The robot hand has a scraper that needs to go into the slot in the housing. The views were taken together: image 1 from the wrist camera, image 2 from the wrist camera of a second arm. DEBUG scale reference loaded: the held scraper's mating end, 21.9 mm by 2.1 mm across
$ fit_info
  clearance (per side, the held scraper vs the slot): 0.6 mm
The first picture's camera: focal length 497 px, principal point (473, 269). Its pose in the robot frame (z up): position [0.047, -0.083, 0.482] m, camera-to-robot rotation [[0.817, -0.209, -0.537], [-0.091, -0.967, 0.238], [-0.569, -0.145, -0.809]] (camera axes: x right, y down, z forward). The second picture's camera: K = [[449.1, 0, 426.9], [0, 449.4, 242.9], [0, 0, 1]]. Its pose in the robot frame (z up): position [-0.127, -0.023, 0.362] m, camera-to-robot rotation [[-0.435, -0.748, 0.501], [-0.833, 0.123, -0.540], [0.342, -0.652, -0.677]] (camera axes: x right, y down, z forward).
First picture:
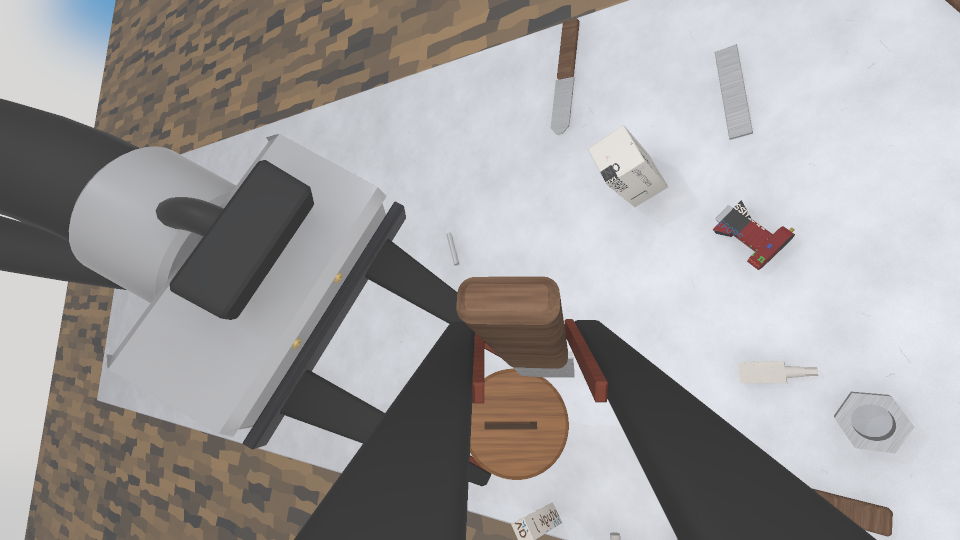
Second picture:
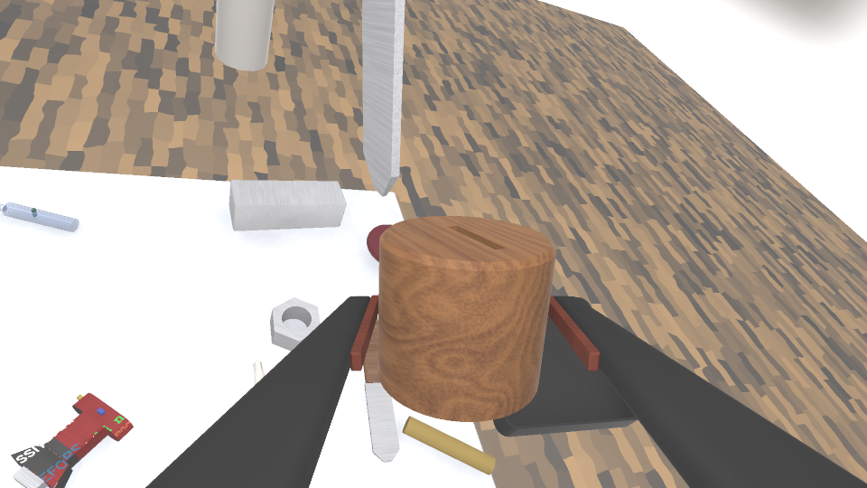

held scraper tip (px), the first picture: (548, 376)
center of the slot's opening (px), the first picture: (510, 425)
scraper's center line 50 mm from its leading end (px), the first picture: (540, 360)
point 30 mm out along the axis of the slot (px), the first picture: (514, 430)
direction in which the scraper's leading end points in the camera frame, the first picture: [0.20, 0.31, 0.93]
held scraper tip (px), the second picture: (379, 191)
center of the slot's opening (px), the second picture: (474, 236)
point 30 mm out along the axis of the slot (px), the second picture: (483, 120)
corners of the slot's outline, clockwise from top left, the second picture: (447, 226), (456, 225), (506, 248), (495, 249)
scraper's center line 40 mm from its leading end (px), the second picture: (381, 27)
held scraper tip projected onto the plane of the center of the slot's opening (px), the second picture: (379, 228)
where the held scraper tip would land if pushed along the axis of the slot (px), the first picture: (545, 376)
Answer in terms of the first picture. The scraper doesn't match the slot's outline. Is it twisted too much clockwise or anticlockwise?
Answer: clockwise
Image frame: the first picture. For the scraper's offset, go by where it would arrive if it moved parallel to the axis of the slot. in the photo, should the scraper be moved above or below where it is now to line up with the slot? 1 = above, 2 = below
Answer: 2
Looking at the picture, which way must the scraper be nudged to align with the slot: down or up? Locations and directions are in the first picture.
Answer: Down
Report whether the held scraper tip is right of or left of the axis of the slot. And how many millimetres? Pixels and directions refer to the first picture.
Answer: right, 16 mm
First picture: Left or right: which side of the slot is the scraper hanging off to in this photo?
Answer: right
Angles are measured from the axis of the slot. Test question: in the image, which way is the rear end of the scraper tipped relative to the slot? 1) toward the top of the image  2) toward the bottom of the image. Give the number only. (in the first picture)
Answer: 1
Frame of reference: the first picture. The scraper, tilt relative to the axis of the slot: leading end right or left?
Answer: right
